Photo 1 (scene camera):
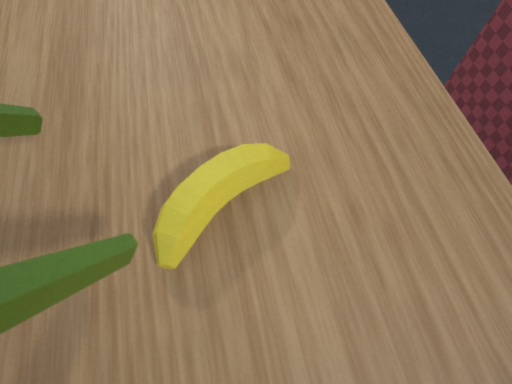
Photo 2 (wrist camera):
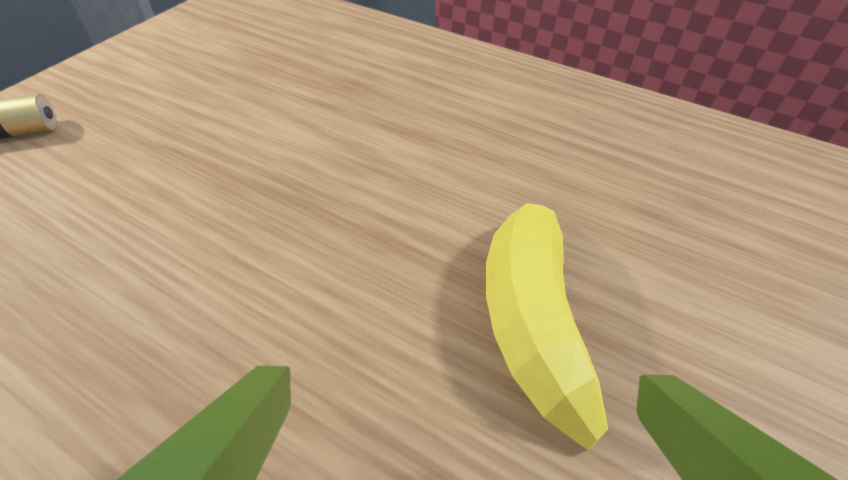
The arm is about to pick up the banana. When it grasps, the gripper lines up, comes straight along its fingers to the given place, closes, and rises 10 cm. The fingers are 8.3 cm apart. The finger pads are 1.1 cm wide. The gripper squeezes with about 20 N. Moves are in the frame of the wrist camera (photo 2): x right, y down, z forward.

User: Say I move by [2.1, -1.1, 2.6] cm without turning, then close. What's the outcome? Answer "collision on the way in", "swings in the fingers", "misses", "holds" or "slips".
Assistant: misses
